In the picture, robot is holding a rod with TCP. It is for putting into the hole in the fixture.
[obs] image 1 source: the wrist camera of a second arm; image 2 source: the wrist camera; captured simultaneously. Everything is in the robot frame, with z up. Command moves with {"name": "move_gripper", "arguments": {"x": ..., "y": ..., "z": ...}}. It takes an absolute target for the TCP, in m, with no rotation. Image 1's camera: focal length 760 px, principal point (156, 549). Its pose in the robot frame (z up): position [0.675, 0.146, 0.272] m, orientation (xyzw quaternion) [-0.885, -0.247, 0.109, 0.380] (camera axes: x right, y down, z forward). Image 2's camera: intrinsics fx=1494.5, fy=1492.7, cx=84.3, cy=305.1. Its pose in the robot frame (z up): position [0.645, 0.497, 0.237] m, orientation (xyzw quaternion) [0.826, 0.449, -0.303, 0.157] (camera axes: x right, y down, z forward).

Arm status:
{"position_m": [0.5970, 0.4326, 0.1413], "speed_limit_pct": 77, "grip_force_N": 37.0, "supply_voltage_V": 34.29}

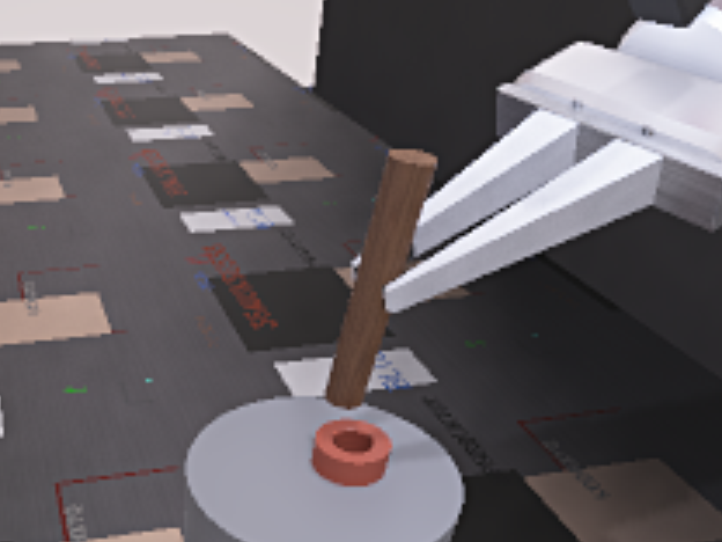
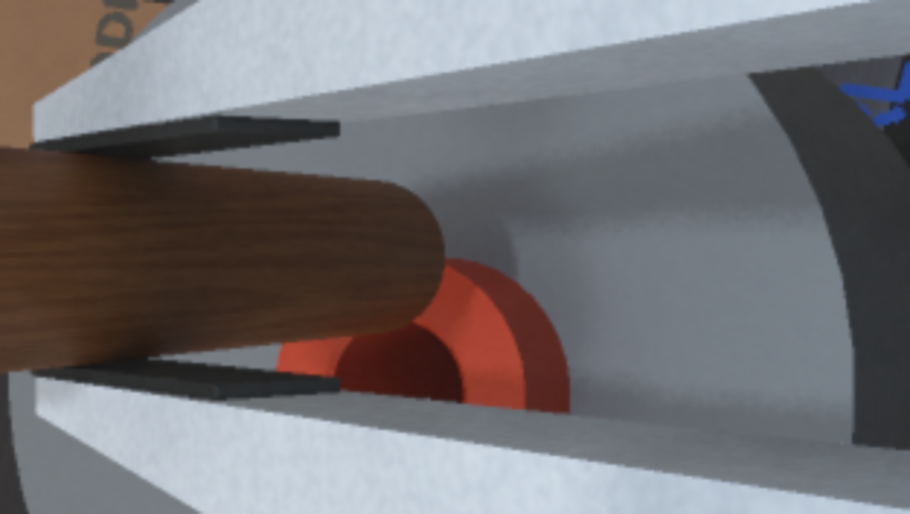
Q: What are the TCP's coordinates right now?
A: [0.5970, 0.4326, 0.1413]
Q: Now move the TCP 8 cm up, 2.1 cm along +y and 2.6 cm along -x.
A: {"name": "move_gripper", "arguments": {"x": 0.5710, "y": 0.4536, "z": 0.2213}}
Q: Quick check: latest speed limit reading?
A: 77%
